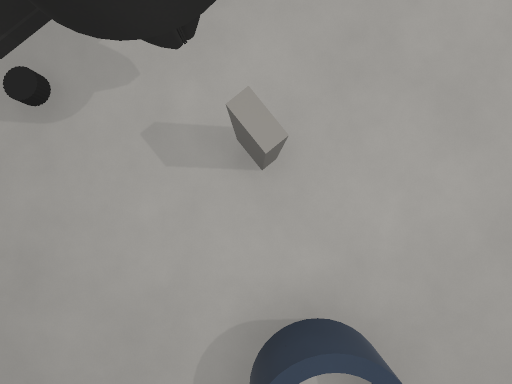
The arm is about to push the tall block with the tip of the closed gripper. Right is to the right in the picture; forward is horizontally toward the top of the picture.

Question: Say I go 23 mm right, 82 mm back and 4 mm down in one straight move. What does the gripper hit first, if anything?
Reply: The tall block
